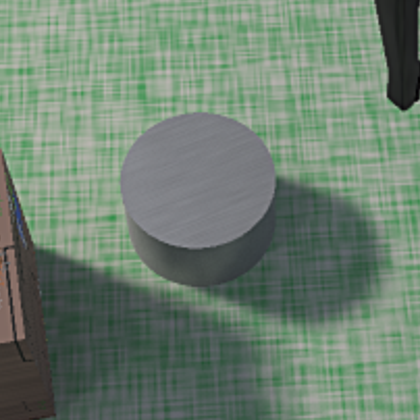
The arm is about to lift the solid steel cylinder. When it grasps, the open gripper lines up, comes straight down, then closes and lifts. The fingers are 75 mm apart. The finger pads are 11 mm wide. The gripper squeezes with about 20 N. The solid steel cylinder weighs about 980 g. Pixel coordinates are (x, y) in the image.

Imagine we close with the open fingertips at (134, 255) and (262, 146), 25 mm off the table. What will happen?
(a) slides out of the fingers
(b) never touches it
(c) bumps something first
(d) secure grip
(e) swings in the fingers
d
